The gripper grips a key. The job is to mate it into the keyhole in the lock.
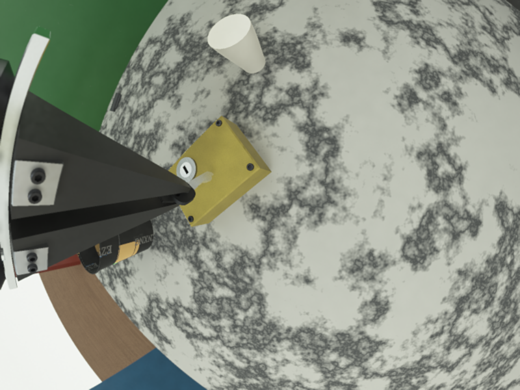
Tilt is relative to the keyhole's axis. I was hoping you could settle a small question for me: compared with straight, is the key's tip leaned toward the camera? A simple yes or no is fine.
Yes
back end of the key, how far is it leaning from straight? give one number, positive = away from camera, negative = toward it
+2.8°
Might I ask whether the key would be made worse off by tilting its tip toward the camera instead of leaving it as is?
Yes
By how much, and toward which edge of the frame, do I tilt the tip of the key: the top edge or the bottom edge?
25.2° toward the bottom edge
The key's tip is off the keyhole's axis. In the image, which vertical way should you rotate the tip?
Down
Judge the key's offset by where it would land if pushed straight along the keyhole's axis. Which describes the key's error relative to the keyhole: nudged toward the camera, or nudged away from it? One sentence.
It's nudged toward the camera.
